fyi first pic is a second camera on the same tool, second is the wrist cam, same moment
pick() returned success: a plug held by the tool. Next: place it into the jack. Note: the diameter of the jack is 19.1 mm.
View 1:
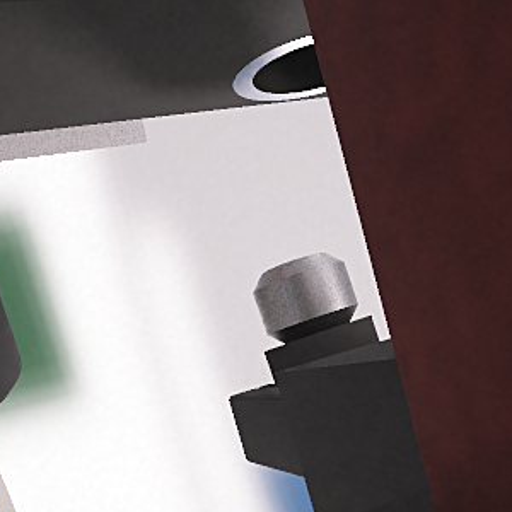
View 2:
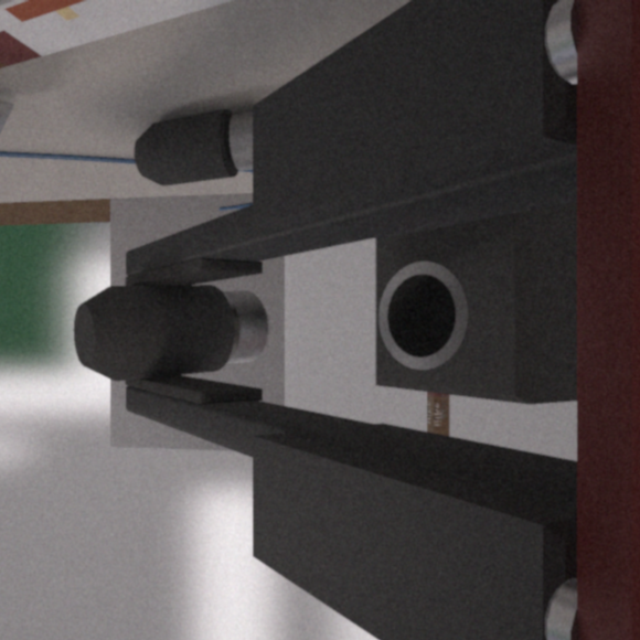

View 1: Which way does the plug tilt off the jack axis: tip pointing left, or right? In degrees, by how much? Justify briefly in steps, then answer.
Tip at [293, 264]
10 mm back along its center line: [310, 313]
If it were straight, that would be at [307, 314]
The difference has a component of 4.0 px right
At about 5.14 px/mm, that's 4.0 / 5.14 = 0.8 mm
Its back end leans asin(0.8 / 10) = 5° that way, so its tip points left
Answer: left, 5°

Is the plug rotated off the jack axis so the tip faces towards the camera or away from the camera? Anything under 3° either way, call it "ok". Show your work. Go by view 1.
If it were straight, the plug would be seen about 87° from end-on
It's seen about 83° from end-on
Its back end leans 87 - 83 = 4° towards the camera, so its tip points away from the camera
Answer: away

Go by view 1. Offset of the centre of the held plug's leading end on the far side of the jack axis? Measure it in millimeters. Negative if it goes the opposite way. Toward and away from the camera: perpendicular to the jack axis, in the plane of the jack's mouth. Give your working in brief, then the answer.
View 1: tip at [293, 264], jack at [317, 67]
View 2: tip at [254, 325], jack at [419, 315]
Let g be the gap along the axis, d the offset away from view 1's camera, and s the offset to the right in view 1
s ≈ -11.6 mm
In view 1 it looks 31.6 mm out along the axis: 0.95 g + 0.3 d + 0.02 s = 31.6
In view 2 it looks 3.3 mm across the axis (down is positive): 0.46 d + 0.89 s = 3.3
Solving: g = 24.2 mm, d = 29.6 mm
Answer: 29.6

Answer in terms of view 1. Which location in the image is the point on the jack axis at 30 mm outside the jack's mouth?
[367, 274]

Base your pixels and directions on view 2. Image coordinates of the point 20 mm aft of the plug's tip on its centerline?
[189, 329]

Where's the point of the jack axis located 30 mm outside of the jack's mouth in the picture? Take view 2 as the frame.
[312, 314]

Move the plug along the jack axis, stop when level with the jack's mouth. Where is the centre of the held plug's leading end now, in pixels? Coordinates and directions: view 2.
[327, 326]

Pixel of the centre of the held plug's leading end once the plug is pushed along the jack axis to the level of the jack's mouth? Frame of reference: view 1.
[260, 136]

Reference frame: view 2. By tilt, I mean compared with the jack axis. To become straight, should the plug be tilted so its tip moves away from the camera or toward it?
It should be tilted so its tip moves toward the camera.

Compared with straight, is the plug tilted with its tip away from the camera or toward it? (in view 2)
It's tilted with its tip away from the camera.
